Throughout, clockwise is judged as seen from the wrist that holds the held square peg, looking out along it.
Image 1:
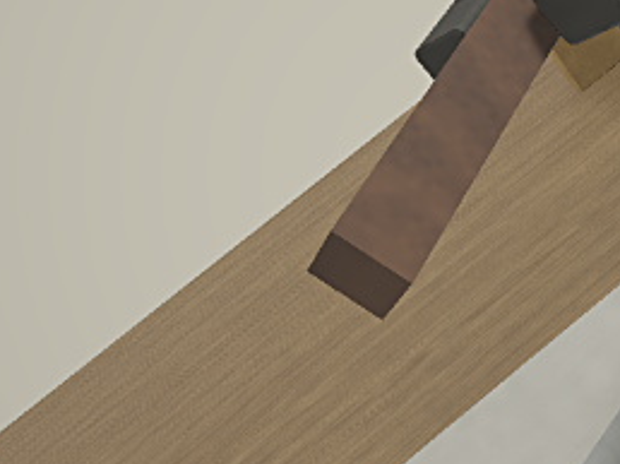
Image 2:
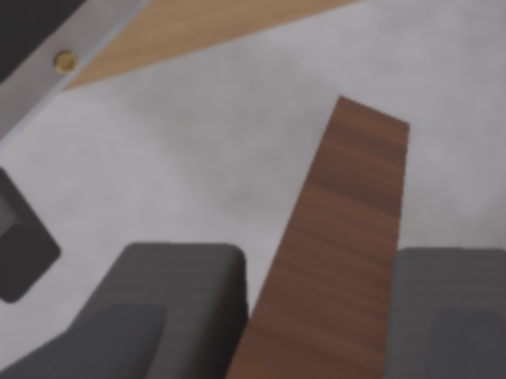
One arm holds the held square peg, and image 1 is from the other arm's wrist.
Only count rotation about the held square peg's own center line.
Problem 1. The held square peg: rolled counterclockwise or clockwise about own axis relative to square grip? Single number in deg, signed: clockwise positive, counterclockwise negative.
22
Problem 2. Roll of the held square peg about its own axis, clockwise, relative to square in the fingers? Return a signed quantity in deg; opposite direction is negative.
22
